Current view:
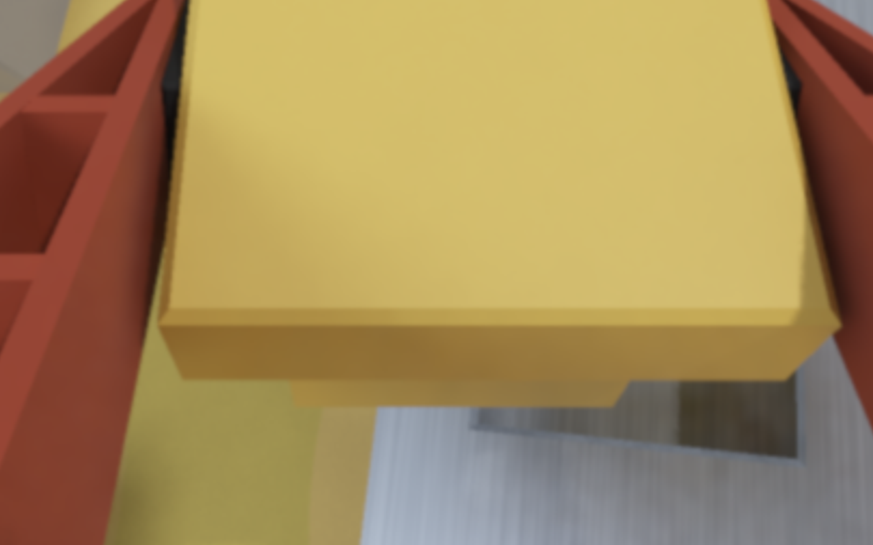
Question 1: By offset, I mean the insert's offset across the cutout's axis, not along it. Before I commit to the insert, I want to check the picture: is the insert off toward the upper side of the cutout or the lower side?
It's off toward the lower side in the picture.

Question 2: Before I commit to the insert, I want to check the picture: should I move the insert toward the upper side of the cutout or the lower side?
Move it toward the upper side in the picture.

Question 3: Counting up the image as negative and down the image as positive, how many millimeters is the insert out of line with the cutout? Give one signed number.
+1.0 mm

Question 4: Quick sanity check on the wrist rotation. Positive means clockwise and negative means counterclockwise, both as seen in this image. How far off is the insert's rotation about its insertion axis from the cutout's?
-9°

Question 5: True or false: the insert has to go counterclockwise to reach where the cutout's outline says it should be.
False.

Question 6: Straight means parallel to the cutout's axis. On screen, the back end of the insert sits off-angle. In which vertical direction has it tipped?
Up

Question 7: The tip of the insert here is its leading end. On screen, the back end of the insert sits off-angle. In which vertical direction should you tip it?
Down

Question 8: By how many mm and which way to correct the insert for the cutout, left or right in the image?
19.8 mm right

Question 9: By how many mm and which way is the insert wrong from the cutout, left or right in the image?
19.8 mm left

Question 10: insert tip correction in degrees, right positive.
20

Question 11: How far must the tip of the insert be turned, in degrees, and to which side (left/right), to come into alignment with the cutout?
20 degrees, right
